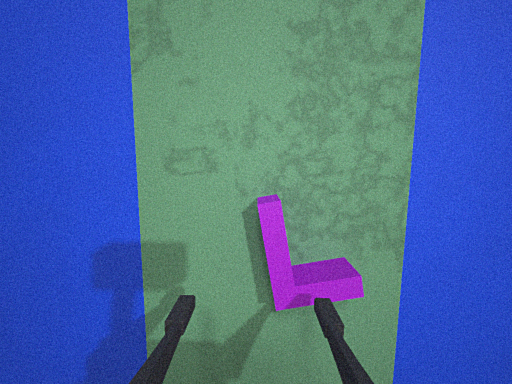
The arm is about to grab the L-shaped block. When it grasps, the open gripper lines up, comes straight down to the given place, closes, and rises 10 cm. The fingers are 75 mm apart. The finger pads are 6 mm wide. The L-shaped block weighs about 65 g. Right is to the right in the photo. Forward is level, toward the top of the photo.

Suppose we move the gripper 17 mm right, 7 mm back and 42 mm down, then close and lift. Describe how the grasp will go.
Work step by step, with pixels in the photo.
Open fingertips: (229, 279) and (321, 281)
Their height above the table: 12 mm
Way in: a finger hits the L-shaped block at (342, 290).
Answer: A finger hits the L-shaped block on the way in.

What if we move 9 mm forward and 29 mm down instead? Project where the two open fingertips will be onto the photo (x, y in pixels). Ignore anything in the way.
(205, 267) and (305, 269)
